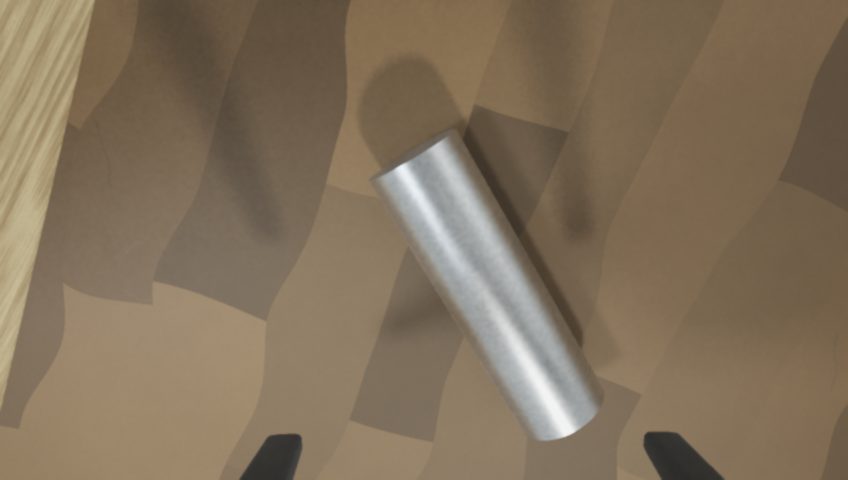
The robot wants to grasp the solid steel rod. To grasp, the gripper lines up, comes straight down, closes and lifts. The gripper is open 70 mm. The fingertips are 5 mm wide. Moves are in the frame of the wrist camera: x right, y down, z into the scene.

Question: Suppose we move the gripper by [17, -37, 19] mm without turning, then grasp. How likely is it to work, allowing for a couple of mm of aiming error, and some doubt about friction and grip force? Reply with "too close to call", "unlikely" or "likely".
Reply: too close to call

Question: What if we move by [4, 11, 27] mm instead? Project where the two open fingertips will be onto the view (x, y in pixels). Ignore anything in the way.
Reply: [340, 451] and [621, 449]
